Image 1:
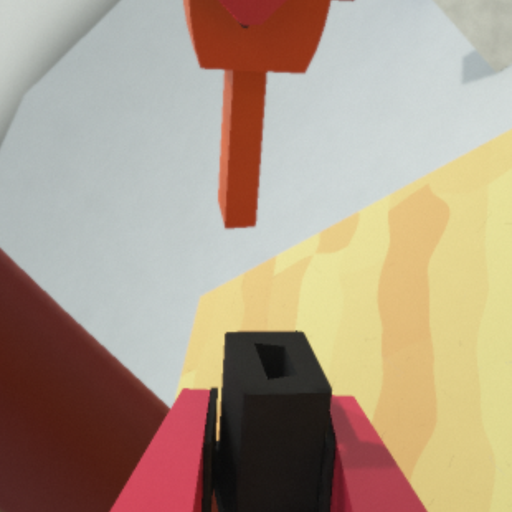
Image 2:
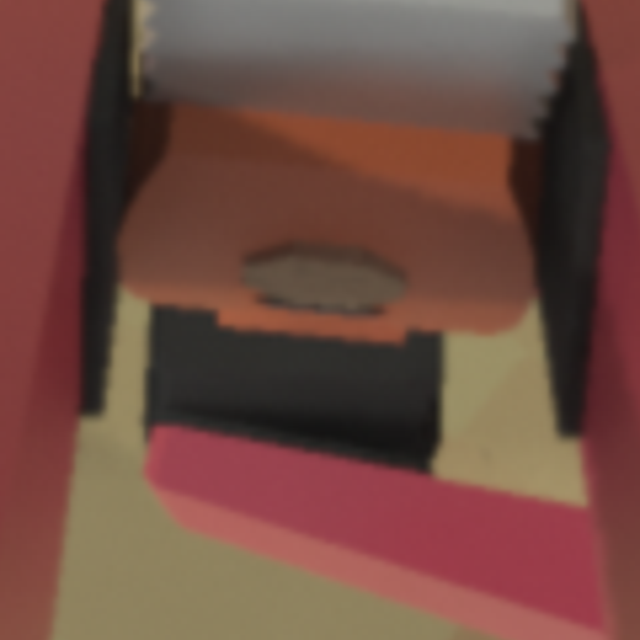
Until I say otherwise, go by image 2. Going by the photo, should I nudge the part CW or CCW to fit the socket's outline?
Nudge it 3° CCW.
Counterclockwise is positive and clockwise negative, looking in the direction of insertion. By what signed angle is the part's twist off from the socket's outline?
-3°
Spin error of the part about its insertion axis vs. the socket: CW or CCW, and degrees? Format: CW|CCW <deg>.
CW 3
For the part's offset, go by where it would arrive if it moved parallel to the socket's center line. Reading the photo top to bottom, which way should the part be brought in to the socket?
Toward the top
